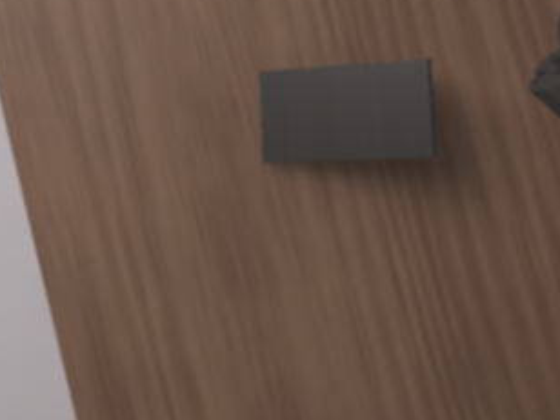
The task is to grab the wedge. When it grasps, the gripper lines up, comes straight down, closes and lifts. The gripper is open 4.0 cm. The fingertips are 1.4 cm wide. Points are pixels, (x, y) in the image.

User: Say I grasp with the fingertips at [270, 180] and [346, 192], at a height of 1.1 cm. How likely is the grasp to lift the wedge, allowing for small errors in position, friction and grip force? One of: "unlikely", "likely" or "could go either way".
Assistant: unlikely
